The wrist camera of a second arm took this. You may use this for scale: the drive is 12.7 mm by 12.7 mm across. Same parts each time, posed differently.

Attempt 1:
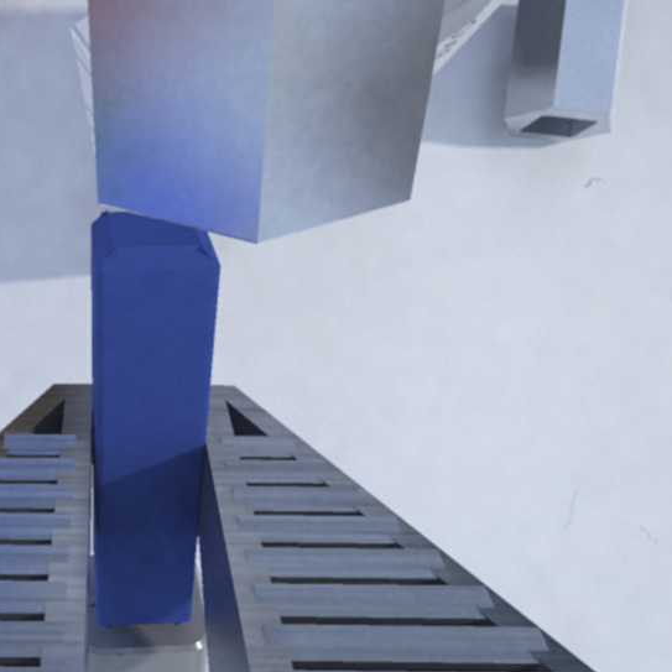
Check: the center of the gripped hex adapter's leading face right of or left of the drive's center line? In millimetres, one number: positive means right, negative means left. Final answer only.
8.0
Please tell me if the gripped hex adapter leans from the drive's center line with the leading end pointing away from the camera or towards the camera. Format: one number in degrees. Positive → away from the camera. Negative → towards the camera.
2
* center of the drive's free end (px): (153, 227)

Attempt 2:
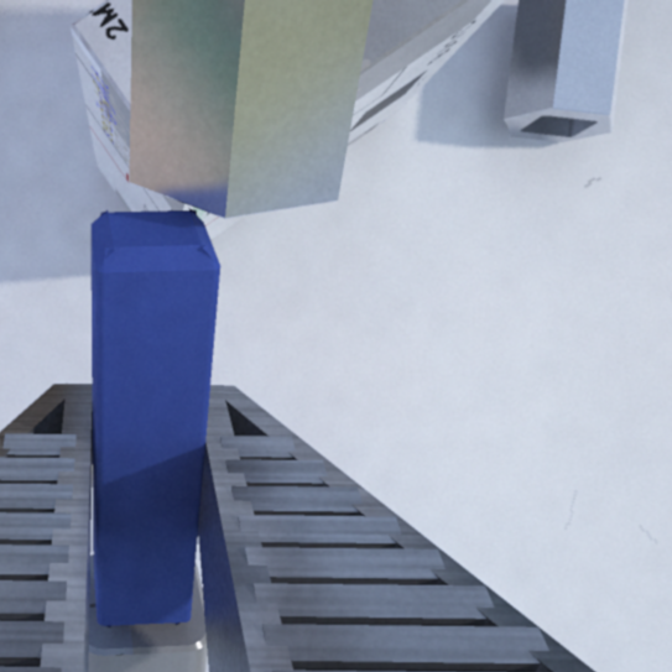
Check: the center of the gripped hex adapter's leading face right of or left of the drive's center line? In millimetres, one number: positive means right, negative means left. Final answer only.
8.6
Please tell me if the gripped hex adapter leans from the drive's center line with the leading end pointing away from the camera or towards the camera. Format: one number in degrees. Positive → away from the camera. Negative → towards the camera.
4
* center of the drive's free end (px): (153, 227)
